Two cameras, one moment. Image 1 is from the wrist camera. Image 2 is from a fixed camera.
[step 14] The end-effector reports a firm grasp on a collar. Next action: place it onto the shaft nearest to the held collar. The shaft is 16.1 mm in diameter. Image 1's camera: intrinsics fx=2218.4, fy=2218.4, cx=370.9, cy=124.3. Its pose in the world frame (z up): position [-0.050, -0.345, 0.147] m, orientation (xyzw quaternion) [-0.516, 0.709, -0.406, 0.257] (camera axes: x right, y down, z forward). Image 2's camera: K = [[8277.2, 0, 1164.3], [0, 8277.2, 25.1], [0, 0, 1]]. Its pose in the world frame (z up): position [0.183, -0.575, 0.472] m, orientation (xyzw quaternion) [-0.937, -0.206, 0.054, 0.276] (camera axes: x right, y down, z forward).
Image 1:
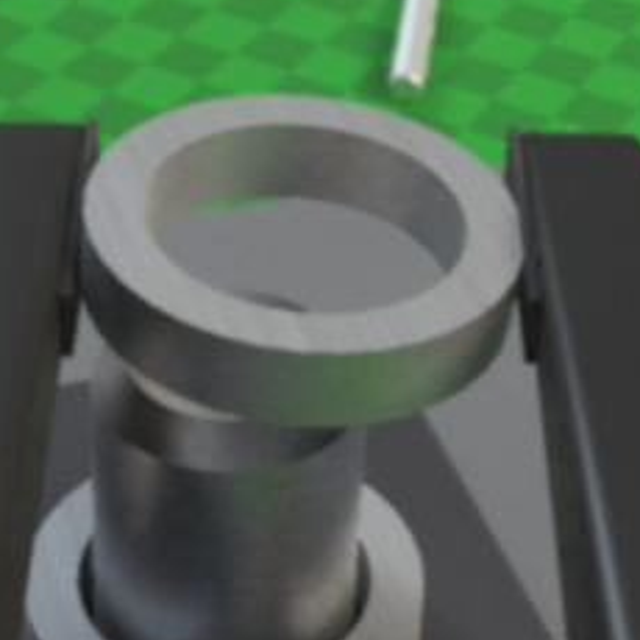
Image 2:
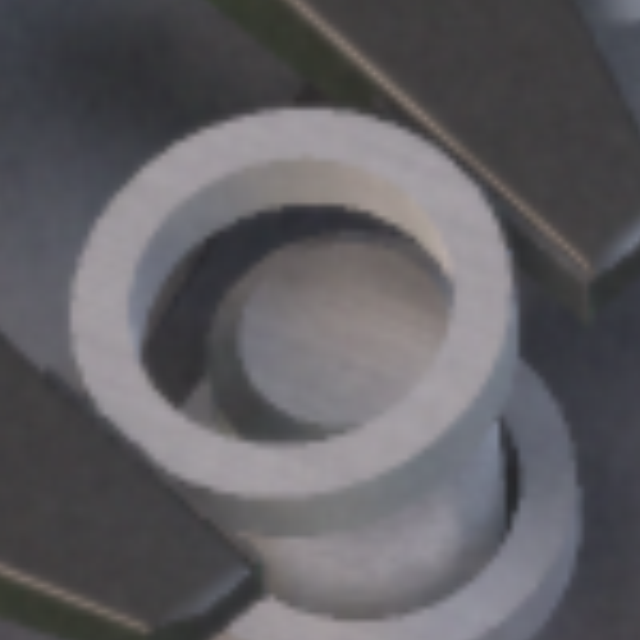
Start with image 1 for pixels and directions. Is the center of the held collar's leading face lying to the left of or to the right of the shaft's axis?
Right
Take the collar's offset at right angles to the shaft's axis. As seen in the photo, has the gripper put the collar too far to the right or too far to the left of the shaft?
It has put it too far to the right.
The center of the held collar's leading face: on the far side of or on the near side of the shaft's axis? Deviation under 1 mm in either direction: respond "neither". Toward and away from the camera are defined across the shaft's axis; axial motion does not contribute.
neither
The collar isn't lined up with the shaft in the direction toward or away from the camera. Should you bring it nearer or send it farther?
Nearer
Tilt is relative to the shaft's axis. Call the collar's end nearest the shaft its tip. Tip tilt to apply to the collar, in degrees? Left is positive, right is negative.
-4°
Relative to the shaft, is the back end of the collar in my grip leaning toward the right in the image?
Yes
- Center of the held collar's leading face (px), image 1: [296, 288]
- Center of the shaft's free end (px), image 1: [230, 351]
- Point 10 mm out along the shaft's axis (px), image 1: [234, 209]
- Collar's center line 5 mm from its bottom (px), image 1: [305, 216]
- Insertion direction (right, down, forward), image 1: [-0.05, 0.84, 0.54]
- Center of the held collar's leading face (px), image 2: [302, 344]
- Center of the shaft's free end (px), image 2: [345, 334]
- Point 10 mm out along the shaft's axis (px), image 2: [332, 242]
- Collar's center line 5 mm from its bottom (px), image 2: [291, 302]
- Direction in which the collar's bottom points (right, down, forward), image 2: [0.03, 0.50, 0.86]
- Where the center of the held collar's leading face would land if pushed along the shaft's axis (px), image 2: [307, 381]
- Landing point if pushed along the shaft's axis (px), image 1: [294, 345]
